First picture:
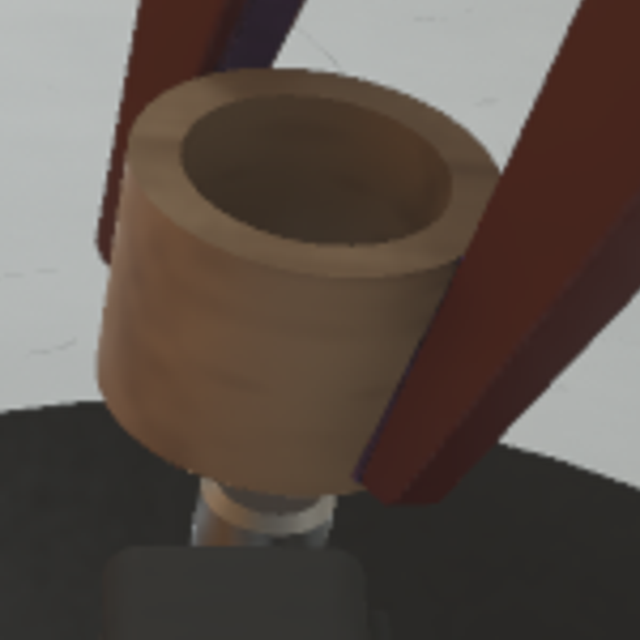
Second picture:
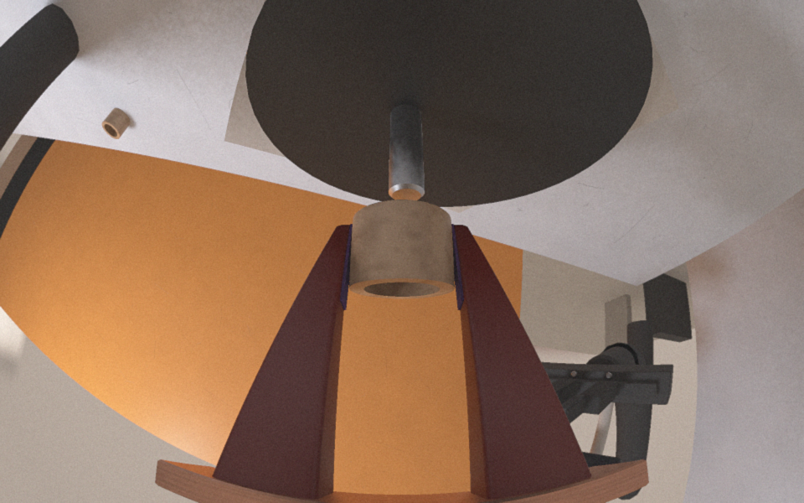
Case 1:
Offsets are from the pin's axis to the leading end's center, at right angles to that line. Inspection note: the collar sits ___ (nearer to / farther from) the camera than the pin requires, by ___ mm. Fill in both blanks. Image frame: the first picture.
Farther from, 0.8 mm
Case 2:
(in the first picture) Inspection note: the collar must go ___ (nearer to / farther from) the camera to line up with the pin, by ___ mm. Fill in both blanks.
Nearer to, 0.8 mm
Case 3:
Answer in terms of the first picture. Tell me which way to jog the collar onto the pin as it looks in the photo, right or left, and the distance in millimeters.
Right, 1.1 millimeters
